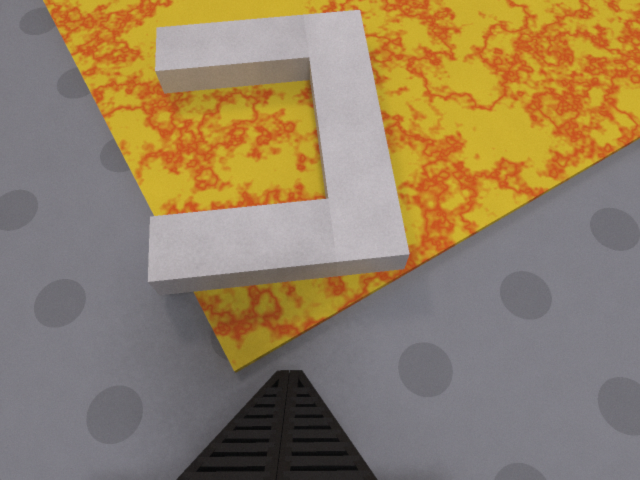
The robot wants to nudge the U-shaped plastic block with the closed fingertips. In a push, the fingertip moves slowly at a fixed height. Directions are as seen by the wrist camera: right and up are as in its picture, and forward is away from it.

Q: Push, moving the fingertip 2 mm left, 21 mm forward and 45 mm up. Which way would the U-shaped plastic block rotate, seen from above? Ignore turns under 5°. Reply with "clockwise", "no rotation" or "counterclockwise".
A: no rotation

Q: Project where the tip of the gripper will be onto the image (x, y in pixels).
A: (288, 232)

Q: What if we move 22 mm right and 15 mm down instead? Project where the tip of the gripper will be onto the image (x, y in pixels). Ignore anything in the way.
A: (365, 435)

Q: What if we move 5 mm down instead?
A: (290, 400)

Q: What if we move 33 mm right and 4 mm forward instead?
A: (402, 380)

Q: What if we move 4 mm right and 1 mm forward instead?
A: (303, 383)
